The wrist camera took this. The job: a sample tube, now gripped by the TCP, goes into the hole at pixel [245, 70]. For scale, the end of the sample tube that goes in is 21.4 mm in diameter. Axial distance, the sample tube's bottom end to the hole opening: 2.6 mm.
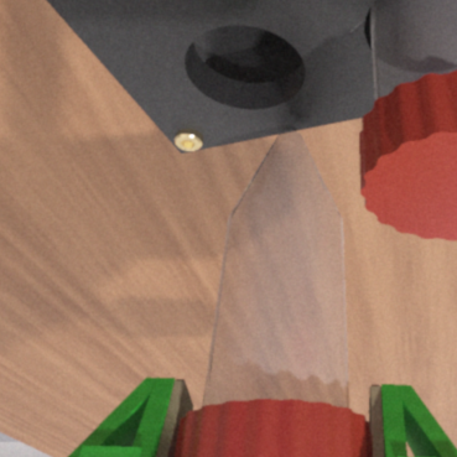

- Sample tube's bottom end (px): [290, 138]
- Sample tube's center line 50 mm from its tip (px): [275, 433]
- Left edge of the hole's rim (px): [184, 62]
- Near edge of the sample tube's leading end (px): [291, 130]
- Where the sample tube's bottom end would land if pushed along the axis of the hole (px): [290, 128]
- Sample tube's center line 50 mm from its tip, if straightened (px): [262, 432]
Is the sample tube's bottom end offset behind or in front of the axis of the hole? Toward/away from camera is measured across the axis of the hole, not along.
Behind
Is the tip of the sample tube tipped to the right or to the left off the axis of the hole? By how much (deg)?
Left, 2°
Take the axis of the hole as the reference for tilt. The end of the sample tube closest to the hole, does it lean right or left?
It leans left.
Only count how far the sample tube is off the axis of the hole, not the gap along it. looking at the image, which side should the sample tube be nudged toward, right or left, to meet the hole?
left
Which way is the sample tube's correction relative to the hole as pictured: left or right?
Left
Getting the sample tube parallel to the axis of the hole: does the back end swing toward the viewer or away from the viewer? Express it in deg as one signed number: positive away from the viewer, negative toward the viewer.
0
